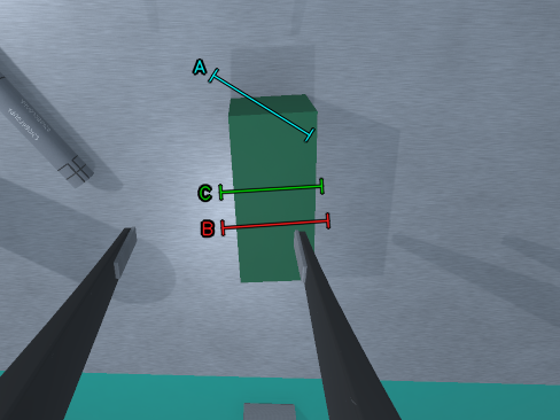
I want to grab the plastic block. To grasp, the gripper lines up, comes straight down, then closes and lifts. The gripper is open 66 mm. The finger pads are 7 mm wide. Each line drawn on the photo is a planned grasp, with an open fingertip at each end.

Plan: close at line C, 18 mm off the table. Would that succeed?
Yes
